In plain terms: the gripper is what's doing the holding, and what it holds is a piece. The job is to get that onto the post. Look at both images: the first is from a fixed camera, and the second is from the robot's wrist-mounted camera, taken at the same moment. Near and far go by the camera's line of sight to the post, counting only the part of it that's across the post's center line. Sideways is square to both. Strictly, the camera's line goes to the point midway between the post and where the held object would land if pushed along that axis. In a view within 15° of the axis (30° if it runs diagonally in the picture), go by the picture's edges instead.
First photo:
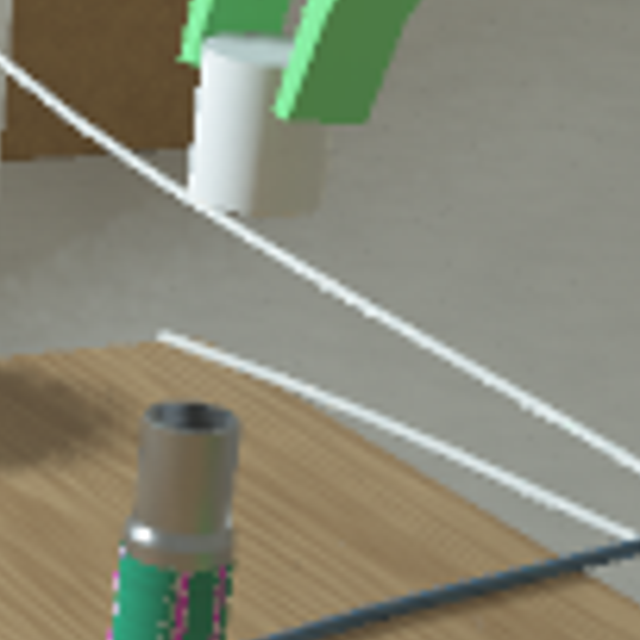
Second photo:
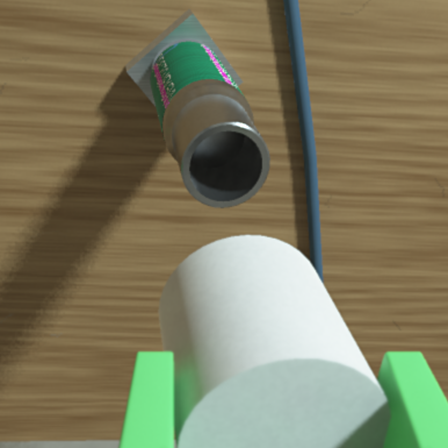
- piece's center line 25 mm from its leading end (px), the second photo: (279, 427)
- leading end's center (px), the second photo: (239, 307)
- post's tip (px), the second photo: (226, 167)
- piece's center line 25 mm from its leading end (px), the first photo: (271, 63)
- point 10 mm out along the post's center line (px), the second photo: (234, 187)
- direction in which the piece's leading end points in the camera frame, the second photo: [-0.10, -0.54, 0.84]
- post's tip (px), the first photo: (192, 416)
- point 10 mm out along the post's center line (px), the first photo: (198, 366)
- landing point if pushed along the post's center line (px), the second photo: (200, 189)
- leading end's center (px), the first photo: (255, 197)
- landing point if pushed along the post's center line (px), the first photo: (229, 422)
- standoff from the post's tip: 43.6 mm

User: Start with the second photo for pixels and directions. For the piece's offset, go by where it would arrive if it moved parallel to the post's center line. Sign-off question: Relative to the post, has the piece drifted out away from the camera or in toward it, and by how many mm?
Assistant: Out away from the camera, 2.4 mm

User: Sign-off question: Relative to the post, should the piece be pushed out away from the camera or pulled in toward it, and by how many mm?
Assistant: In toward the camera, 2.4 mm
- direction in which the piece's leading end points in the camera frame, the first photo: [-0.05, 0.92, 0.39]
